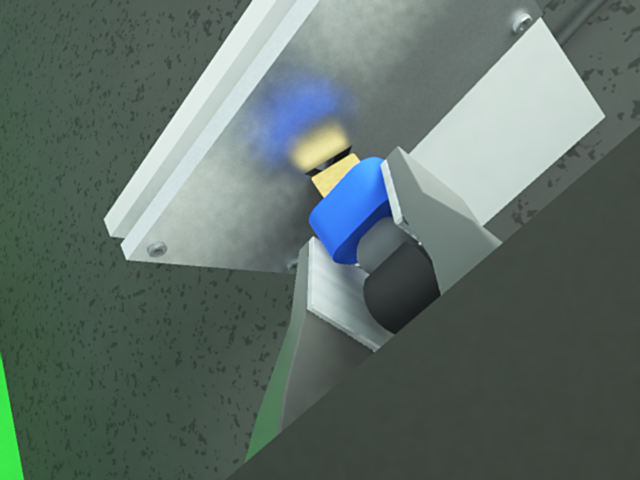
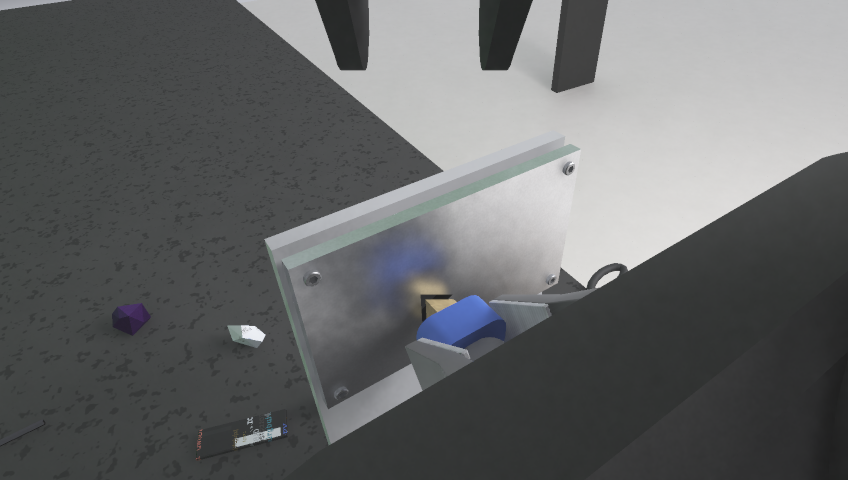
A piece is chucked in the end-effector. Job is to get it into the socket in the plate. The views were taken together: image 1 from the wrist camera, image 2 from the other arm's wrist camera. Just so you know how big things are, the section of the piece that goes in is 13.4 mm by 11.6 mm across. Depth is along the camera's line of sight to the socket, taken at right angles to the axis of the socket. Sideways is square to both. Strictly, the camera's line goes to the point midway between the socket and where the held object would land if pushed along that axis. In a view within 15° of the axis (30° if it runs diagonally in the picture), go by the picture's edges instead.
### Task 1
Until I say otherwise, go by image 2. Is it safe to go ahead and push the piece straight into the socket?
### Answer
Yes. It's lined up and straight, so guide it straight in.
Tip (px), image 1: (334,172)
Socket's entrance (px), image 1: (331,168)
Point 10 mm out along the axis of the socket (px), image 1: (349,193)
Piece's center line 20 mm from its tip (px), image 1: (372,225)
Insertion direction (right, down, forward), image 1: [-0.47, -0.74, 0.47]
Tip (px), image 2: (435,308)
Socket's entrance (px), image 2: (432,304)
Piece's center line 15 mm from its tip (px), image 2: (460,335)
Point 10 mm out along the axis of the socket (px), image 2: (448,322)
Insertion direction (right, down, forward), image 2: [-0.54, -0.51, 0.67]
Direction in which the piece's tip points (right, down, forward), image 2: [-0.54, -0.51, 0.67]
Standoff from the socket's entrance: 2 mm
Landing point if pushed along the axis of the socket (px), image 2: (432,304)
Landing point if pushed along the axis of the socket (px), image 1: (331,168)
